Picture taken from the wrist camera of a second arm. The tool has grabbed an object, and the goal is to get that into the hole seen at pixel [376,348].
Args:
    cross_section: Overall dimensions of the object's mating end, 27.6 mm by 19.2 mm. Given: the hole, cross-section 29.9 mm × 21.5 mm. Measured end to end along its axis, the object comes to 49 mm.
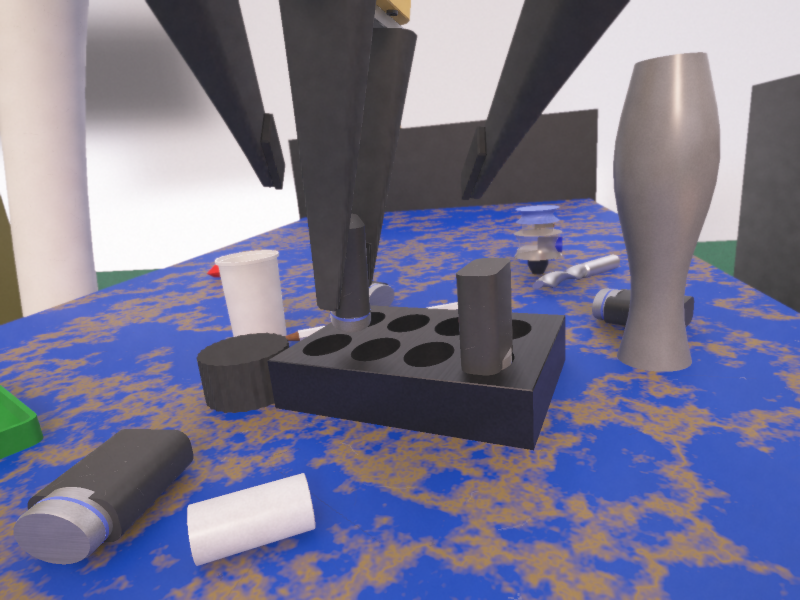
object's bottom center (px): (351, 321)
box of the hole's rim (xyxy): [350, 337, 400, 361]
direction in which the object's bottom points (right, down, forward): [0.04, 0.93, 0.36]
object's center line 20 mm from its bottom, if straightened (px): (346, 281)
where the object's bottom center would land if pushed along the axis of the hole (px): (353, 343)

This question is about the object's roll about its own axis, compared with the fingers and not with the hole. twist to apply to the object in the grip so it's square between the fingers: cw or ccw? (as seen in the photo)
cw

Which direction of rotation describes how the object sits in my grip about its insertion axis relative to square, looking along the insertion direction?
Counterclockwise

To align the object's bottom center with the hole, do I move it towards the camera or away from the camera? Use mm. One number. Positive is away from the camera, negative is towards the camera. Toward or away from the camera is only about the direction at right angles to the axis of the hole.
-11.1

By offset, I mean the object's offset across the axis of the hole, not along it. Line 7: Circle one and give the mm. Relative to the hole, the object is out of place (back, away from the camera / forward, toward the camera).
Back, away from the camera, 11.1 mm

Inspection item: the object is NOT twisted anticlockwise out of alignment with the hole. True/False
False

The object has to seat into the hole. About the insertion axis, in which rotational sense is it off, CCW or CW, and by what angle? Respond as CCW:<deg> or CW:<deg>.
CCW:37.3

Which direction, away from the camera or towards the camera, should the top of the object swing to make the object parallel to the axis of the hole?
away

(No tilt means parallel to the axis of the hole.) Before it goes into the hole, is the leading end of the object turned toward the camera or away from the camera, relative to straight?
away

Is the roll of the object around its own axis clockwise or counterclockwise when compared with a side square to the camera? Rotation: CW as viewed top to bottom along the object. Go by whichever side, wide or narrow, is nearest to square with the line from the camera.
counterclockwise
